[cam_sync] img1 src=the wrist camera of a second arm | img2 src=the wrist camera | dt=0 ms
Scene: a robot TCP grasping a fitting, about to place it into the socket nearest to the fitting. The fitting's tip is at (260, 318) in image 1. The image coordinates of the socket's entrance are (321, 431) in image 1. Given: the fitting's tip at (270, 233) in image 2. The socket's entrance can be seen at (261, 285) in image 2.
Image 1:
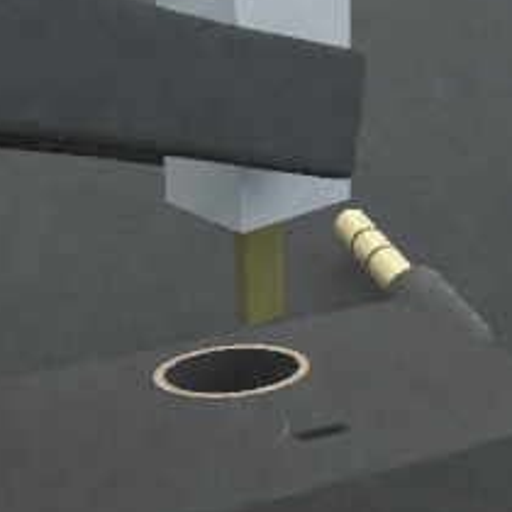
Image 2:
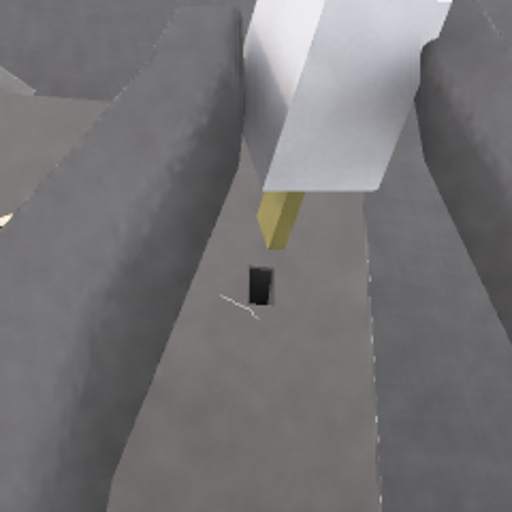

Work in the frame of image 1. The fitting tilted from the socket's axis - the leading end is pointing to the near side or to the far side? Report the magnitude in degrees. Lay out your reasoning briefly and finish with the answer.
If it were straight, the fitting would be seen about 73° from end-on
It's seen about 65° from end-on
Its back end leans 73 - 65 = 8° to the near side, so its leading end points to the far side
Answer: Far side, 8 degrees
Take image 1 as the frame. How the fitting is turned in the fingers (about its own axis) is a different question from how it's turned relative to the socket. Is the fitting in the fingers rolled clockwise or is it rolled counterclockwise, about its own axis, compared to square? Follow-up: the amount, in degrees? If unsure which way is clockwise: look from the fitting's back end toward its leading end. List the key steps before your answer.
Across its leading end, its midline runs from (242, 325) to (278, 311)
Square in the fingers, that would run from (239, 322) to (281, 313)
So it's rolled about 15° counterclockwise
Answer: Counterclockwise, 15 degrees
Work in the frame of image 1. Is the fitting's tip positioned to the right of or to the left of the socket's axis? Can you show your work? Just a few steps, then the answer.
Leading end at (260, 318), socket at (321, 431)
Gap along the axis ≈ 15.5 mm
Pushed straight in, it lands at (270, 443)
Its miss has a component of 51.8 px left
Scale that way ≈ 8.4 px/mm
Offset = 51.8 / 8.4 = 6.2 mm
Answer: Left
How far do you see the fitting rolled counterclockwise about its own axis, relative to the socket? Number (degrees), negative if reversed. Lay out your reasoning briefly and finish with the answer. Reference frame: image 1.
Across its leading end, its midline runs from (242, 325) to (278, 311)
Matched to the socket, that would run from (239, 322) to (281, 313)
So it's rolled about 15° counterclockwise
Answer: 15
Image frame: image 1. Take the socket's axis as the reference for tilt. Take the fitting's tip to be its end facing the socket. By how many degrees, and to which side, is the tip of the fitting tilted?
3° to the left
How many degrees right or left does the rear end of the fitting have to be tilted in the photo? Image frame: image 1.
3° left.
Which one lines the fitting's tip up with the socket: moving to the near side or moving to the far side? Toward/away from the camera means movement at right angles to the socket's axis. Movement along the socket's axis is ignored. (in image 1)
Far side
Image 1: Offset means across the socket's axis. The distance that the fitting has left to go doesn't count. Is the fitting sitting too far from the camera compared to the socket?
No
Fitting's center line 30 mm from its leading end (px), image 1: (254, 64)
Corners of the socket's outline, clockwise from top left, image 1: (293, 433), (339, 422), (349, 429), (303, 440)
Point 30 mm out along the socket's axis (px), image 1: (304, 186)
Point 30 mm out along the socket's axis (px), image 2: (285, 100)
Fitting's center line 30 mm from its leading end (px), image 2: (339, 32)
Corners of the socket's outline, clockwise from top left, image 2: (250, 267), (272, 268), (271, 304), (249, 302)
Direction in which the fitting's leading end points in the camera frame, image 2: [-0.27, 0.76, 0.59]
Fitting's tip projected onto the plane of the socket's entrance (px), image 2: (258, 324)
